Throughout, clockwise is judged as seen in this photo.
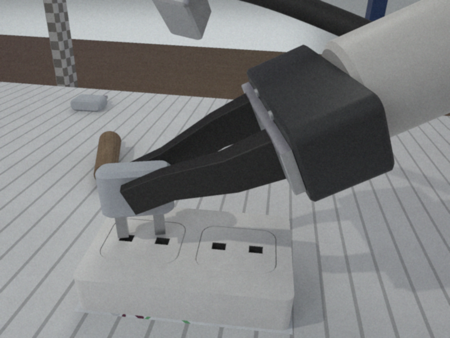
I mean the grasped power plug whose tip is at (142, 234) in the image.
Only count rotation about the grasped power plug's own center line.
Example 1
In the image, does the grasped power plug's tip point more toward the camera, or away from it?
away
